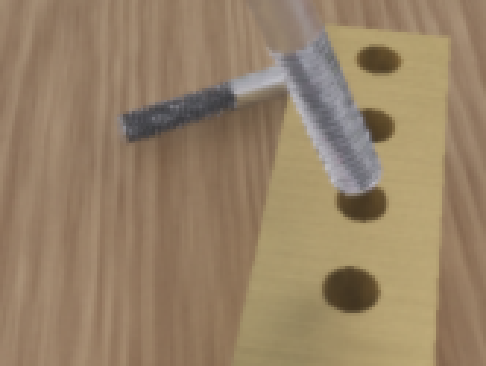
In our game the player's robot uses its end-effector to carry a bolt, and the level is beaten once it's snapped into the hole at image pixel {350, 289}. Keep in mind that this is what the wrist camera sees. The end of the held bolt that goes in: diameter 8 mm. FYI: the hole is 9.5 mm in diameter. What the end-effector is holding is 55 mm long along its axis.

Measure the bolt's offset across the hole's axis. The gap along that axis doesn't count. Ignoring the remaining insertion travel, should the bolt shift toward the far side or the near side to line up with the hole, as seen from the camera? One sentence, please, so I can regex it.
It should shift toward the near side.
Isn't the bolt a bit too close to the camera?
No
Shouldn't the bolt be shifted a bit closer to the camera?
Yes
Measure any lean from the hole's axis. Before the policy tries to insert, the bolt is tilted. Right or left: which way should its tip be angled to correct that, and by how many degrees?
Left, 21 degrees
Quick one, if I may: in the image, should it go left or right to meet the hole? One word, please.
right
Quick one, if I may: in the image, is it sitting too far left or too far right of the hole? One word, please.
left
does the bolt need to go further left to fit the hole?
no
